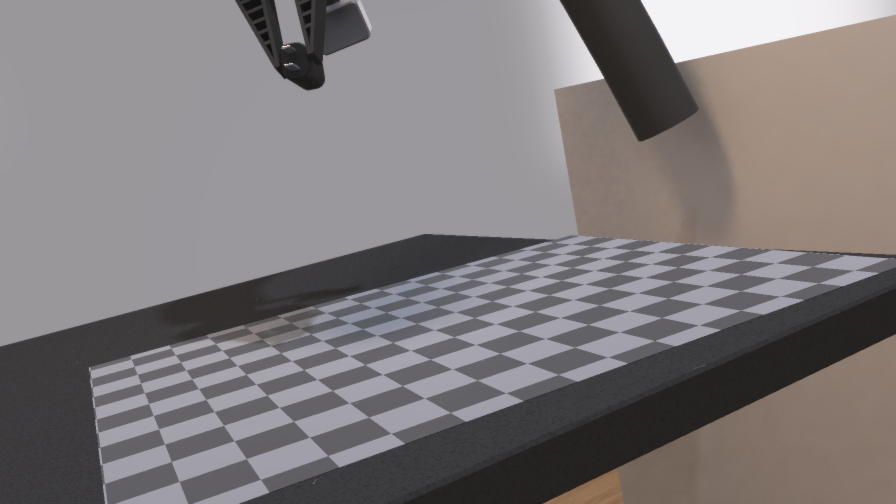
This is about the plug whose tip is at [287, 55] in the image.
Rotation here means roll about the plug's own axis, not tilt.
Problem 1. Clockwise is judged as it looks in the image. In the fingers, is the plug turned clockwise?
Yes
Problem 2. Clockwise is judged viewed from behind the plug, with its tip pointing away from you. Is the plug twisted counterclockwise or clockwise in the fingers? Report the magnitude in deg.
Counterclockwise, 9.5°
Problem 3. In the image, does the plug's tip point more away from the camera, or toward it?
Toward
